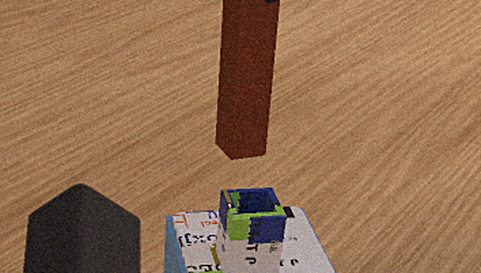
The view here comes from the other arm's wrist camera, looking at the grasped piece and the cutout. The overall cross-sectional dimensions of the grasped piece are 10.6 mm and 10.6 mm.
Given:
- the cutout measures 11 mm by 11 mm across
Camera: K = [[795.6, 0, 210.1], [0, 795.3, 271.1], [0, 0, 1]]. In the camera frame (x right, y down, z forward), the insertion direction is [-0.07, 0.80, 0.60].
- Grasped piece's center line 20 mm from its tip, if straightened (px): [246, 82]
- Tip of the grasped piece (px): [240, 150]
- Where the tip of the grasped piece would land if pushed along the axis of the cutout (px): [236, 187]
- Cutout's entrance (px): [253, 202]
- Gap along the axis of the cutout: 12.0 mm
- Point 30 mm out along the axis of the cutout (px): [264, 103]
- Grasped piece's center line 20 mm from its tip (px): [245, 81]

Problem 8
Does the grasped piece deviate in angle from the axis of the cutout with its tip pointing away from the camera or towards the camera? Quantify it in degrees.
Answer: Towards, 3°

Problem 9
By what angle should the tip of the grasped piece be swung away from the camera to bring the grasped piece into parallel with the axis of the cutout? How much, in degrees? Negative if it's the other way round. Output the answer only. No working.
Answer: 3
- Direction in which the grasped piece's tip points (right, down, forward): [-0.05, 0.83, 0.56]

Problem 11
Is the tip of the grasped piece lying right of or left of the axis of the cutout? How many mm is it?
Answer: Left, 5.1 mm

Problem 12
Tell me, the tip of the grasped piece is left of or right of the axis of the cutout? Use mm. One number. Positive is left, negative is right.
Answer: 5.1
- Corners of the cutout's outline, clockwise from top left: [229, 192], [267, 190], [277, 211], [238, 213]

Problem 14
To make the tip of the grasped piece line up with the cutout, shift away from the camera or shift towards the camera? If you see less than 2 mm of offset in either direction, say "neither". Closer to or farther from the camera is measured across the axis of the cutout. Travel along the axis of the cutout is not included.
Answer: Towards
